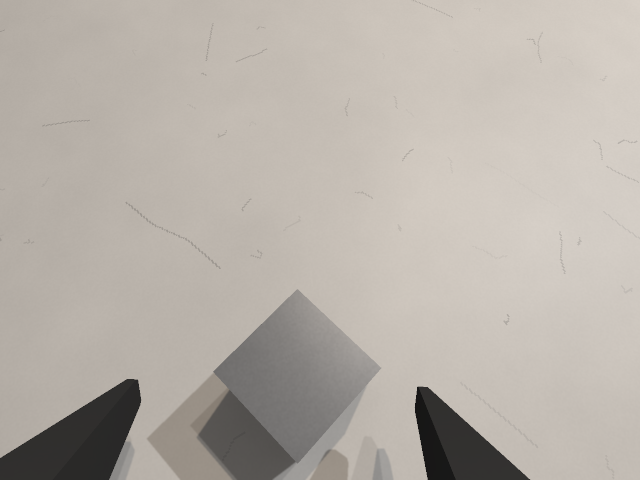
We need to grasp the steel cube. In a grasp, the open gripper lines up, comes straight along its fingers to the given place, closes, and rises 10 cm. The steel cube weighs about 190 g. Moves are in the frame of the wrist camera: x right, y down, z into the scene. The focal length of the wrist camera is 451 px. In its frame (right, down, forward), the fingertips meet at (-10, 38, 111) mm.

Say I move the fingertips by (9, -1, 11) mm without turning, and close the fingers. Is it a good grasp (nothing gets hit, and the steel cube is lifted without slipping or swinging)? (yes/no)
yes

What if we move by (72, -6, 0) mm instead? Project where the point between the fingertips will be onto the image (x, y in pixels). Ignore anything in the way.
(568, 370)

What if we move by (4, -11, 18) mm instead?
(297, 334)

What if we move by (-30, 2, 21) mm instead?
(181, 374)
